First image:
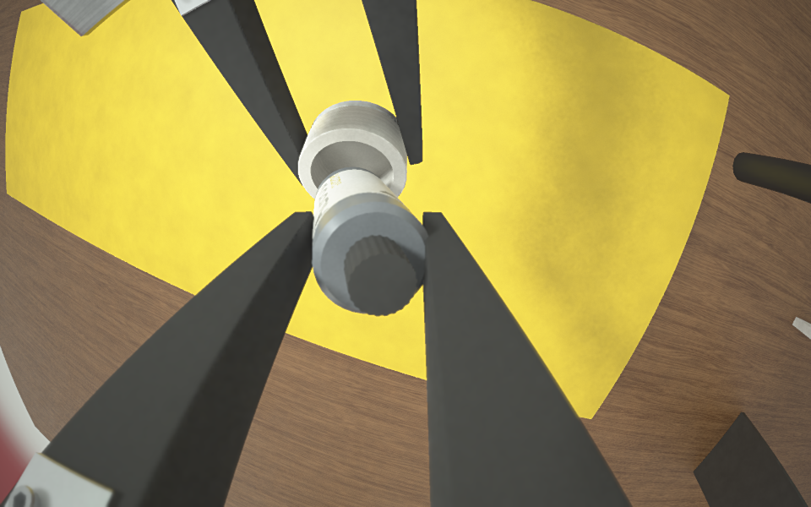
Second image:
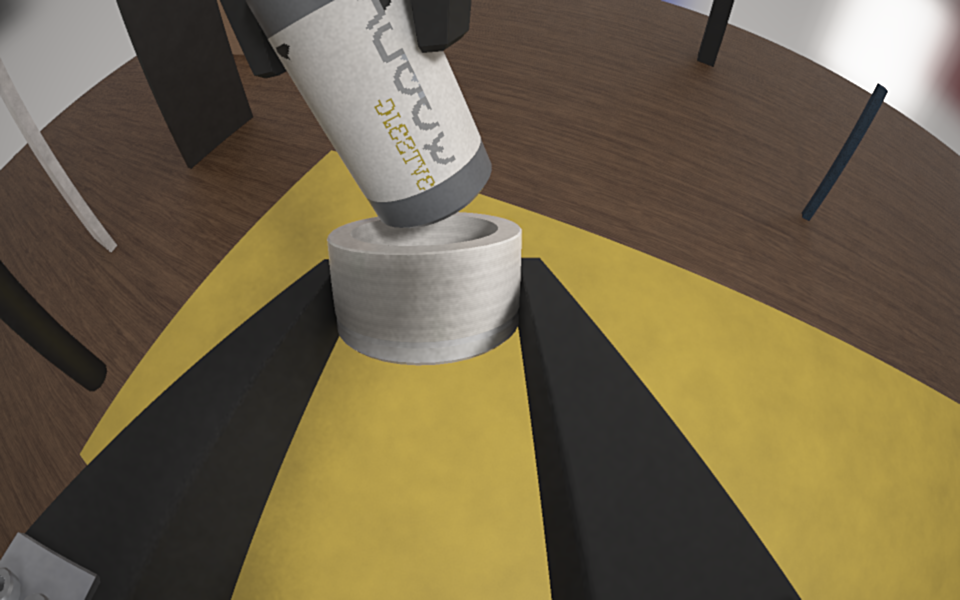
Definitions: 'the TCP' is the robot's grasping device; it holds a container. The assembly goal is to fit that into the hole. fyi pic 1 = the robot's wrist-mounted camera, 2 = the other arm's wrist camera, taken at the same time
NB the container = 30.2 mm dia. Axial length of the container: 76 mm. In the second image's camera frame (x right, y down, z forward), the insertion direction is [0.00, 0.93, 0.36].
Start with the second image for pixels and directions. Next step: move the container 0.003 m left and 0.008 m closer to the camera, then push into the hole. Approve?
Not yet. Swing the container's back end 23.1 degrees right and 23.9 degrees farther from the camera, pivoting on its leading end. Then make that move, and push it straight in.
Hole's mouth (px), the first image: [351, 175]
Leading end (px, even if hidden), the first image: [351, 202]
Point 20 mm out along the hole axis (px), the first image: [345, 210]
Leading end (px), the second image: [436, 192]
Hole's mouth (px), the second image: [424, 227]
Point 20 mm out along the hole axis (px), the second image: [422, 140]
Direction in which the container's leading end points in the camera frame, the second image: [0.35, 0.63, 0.69]
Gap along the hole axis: 0.007 m
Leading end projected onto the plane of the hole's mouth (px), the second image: [436, 220]
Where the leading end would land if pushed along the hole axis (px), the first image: [353, 191]
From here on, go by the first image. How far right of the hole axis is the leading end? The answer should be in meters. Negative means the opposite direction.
0.002
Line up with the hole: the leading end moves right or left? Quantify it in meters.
Left, 0.002 m
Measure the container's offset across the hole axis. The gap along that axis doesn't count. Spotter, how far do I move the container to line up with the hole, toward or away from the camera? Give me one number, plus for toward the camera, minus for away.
+8 mm
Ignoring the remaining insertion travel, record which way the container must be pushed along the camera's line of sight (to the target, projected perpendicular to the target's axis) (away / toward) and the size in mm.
Toward, 8 mm
